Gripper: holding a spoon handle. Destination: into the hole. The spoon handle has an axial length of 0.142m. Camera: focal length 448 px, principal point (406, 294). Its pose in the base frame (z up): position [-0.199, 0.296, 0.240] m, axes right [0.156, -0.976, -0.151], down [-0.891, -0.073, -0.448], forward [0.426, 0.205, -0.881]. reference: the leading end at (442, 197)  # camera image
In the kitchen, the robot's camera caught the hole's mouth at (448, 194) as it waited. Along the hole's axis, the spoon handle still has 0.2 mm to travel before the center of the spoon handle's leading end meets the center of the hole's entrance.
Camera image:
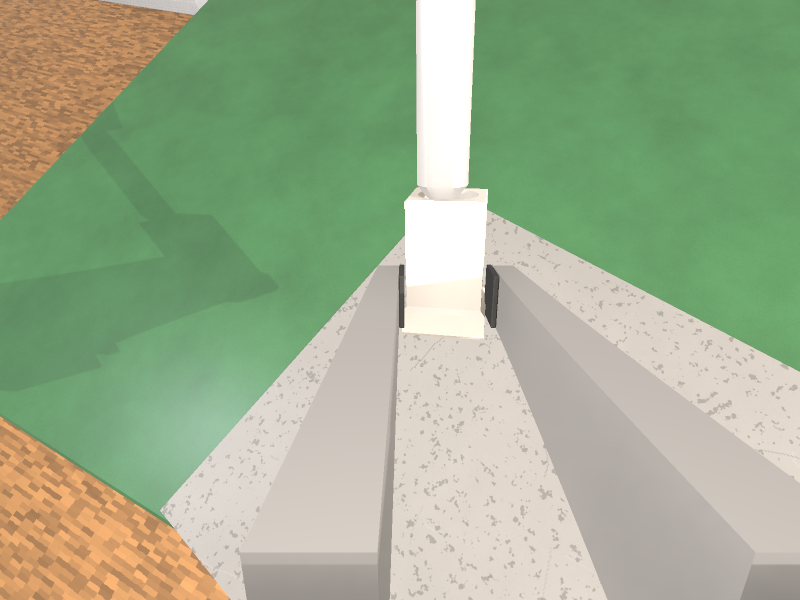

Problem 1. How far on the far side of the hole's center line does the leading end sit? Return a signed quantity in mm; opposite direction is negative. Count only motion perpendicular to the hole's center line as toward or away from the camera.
-5.0
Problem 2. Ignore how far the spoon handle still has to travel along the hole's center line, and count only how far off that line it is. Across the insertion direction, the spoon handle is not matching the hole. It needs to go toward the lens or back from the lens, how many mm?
Back from the lens, 5.0 mm.
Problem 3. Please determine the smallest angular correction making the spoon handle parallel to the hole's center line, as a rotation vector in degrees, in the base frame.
[0, 0, 0]
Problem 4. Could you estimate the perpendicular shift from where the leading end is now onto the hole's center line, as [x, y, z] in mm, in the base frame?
[4.1, -1.2, -3.3]
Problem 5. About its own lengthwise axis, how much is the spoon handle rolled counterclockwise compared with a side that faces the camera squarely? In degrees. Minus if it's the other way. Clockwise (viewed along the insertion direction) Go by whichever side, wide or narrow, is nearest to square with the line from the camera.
-6
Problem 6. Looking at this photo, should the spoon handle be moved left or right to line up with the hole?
It should be moved right.
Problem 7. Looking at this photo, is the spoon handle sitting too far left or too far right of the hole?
It's sitting too far left.
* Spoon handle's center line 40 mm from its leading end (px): (444, 51)
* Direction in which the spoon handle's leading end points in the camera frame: [0.02, 0.91, 0.41]
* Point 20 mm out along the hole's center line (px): (449, 128)
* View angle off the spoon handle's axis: 78°
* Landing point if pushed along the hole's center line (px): (442, 197)
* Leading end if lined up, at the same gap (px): (448, 193)
